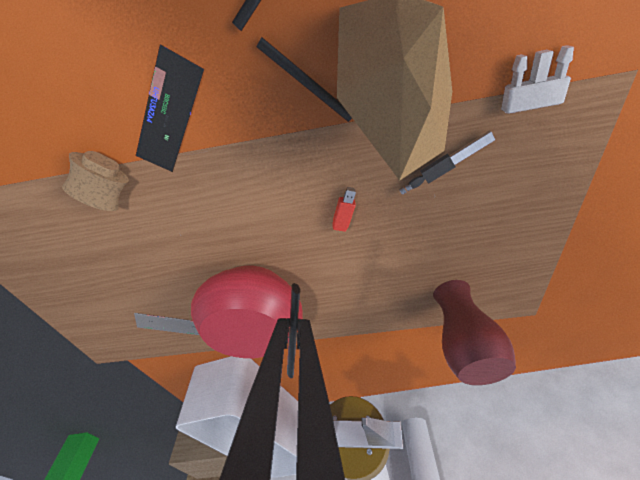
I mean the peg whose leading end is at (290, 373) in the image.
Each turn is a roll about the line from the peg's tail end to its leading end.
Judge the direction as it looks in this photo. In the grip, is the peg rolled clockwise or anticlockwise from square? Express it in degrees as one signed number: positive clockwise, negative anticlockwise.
-19.9
